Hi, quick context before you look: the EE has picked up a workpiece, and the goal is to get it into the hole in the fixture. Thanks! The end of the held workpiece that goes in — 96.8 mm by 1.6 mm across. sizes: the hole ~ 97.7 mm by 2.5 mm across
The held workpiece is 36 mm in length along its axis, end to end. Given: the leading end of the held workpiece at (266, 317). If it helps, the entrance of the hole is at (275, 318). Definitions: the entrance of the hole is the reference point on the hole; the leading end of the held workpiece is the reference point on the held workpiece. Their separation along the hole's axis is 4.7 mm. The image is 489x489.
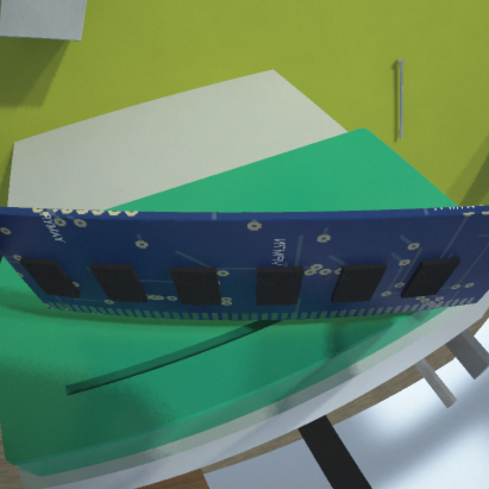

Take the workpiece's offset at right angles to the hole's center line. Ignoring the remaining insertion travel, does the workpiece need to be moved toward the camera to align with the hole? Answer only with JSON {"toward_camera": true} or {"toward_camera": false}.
{"toward_camera": false}
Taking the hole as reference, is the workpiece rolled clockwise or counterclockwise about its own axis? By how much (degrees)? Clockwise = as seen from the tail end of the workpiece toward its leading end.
clockwise, 24°
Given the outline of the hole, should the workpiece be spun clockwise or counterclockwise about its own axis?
counterclockwise
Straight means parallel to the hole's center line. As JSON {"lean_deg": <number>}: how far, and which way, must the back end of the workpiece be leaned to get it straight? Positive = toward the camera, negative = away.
{"lean_deg": -8}
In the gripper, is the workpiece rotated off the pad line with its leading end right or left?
left
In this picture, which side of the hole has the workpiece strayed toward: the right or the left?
It has strayed toward the left.
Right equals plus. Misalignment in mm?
-2 mm
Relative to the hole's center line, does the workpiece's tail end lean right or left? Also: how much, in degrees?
right, 3°
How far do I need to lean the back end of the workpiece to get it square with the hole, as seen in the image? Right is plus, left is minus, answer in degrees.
-3°
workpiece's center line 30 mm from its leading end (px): (271, 238)
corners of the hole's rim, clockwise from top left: (71, 384), (431, 237), (437, 243), (73, 394)
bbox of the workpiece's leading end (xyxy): [58, 298, 467, 310]
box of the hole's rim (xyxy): [71, 237, 437, 394]
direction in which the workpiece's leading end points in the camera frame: [-0.01, 0.70, 0.71]
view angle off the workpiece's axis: 23°
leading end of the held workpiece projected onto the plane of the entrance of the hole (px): (266, 327)
